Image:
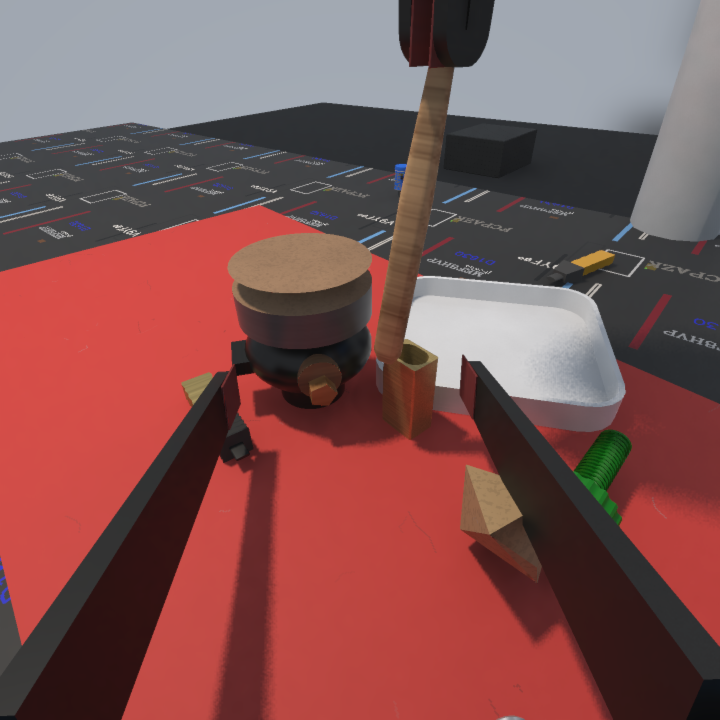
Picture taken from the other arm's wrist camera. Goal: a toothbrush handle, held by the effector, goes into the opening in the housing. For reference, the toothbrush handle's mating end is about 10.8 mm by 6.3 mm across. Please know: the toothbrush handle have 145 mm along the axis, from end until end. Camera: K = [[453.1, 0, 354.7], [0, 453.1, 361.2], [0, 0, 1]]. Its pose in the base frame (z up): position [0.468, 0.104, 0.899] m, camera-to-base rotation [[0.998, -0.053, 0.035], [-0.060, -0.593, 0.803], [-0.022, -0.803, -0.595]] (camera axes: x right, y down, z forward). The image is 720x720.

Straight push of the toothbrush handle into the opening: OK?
Not yet. Swing the toothbrush handle's top 8.0 degrees to the left and 7.8 degrees toward the viewer, pivoting on its bottom. Roll it 23.7 degrees clockwise, as seen from its top. Shift the toothbrush handle 9.6 mm to the right and 9.6 mm away from the viewer. Then guide it straight in.

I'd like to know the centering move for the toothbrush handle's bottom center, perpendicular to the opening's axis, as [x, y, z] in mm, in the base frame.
[11.0, 7.9, 0.0]

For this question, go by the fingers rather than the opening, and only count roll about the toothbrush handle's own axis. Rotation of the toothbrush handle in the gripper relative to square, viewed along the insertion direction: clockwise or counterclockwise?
Counterclockwise

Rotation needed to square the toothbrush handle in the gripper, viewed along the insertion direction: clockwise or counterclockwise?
Clockwise

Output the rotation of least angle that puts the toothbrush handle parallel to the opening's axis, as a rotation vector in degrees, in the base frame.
[6, -9, 0]

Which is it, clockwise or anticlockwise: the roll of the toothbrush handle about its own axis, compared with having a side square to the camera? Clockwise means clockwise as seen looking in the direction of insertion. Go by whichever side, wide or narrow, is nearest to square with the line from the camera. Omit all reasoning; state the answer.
Clockwise

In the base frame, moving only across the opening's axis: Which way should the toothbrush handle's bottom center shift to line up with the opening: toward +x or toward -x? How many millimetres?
11.0 mm +x
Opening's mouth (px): [410, 354]
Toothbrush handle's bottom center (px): [385, 360]
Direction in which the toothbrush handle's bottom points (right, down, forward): [-0.13, 0.86, 0.49]
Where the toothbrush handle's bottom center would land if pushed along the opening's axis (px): [385, 367]
